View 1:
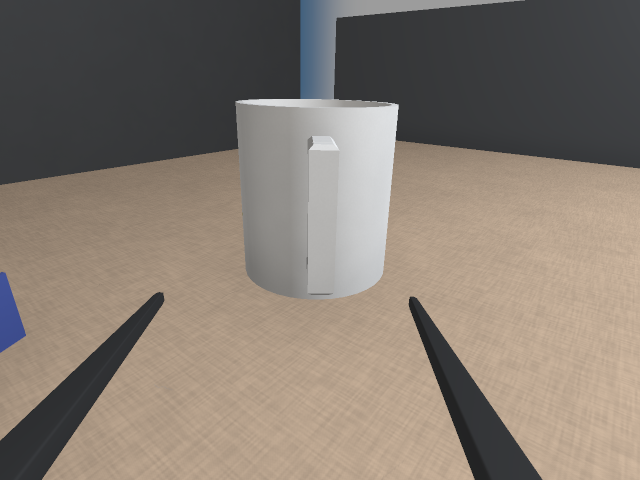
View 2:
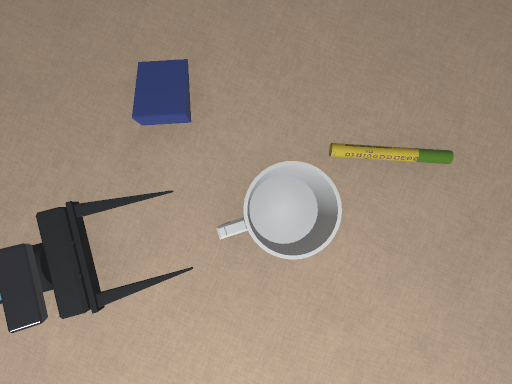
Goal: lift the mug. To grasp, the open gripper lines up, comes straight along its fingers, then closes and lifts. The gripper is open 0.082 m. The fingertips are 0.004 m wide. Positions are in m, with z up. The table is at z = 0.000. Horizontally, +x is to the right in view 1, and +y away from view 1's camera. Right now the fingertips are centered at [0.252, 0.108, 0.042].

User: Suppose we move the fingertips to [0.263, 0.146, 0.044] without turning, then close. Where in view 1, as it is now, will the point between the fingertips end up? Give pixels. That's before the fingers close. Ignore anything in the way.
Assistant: [318, 247]

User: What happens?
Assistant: The fingers miss it, and close on air.
